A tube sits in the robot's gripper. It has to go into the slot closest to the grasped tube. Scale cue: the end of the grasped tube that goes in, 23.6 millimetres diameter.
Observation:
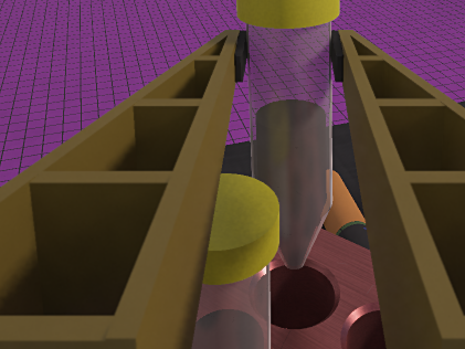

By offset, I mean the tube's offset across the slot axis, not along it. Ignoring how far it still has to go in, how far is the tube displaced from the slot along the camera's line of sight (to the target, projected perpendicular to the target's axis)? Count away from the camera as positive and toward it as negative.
+1.2 mm

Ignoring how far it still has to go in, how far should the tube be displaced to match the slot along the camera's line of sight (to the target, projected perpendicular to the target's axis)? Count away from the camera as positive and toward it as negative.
-1.2 mm

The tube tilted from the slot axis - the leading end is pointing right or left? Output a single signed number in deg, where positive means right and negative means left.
1

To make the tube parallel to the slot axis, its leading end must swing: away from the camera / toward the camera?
away
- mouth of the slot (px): (294, 290)
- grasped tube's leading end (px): (294, 262)
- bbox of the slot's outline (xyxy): [253, 260, 334, 324]
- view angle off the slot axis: 47 degrees
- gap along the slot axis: 8.9 mm
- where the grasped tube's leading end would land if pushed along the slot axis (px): (294, 287)
